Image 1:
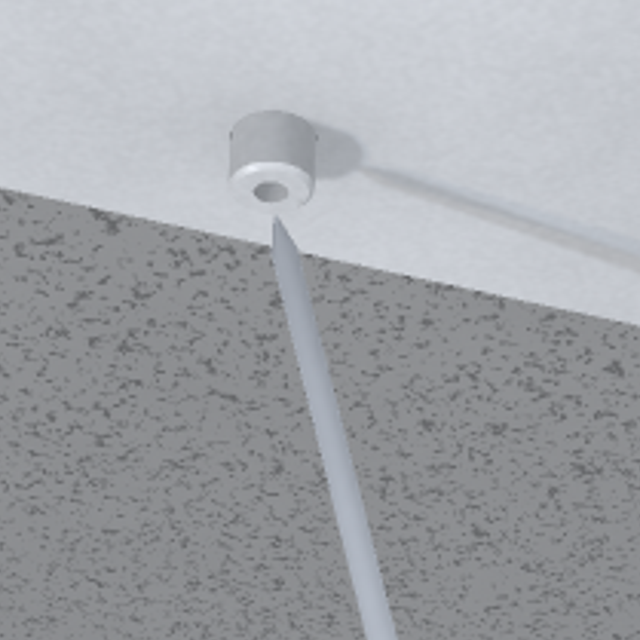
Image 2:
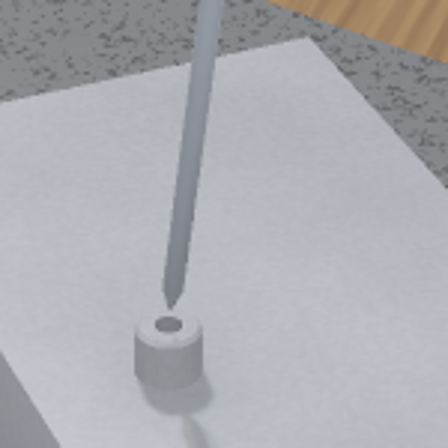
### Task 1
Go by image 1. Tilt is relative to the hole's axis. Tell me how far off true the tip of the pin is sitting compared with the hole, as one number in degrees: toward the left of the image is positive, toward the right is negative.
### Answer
14°
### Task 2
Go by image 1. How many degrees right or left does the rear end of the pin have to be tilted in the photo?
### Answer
14° left.
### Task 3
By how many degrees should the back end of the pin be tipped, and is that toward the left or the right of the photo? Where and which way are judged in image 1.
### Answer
14°, toward the left.
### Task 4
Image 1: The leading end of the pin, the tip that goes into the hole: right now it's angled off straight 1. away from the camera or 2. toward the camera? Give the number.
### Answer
2
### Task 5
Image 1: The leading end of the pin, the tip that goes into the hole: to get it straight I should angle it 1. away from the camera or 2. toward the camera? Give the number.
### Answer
1
